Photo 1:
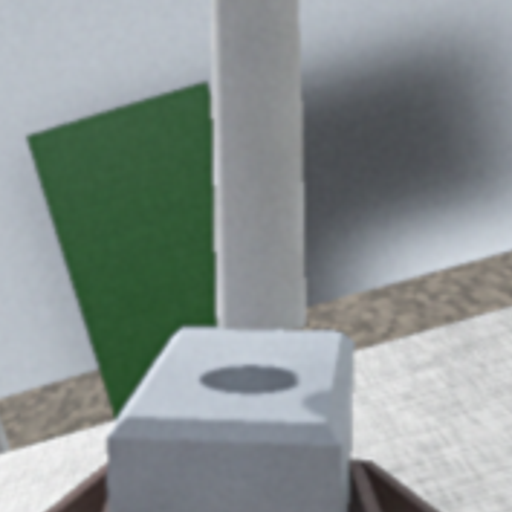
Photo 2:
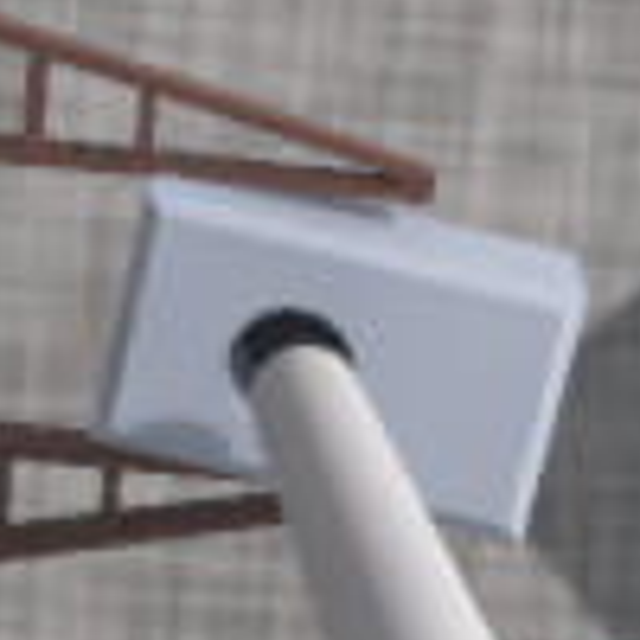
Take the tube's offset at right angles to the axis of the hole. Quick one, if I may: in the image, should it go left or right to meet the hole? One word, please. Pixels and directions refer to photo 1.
left
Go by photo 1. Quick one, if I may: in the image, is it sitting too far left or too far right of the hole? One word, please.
right
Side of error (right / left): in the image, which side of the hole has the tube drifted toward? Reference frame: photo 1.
Right
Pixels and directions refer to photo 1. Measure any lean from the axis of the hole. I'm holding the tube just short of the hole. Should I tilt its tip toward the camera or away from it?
Away from the camera.
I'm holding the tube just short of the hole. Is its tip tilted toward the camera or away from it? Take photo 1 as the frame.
Toward the camera.
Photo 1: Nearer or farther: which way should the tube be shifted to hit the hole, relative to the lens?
Nearer
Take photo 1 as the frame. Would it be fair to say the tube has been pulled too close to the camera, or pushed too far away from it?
pushed
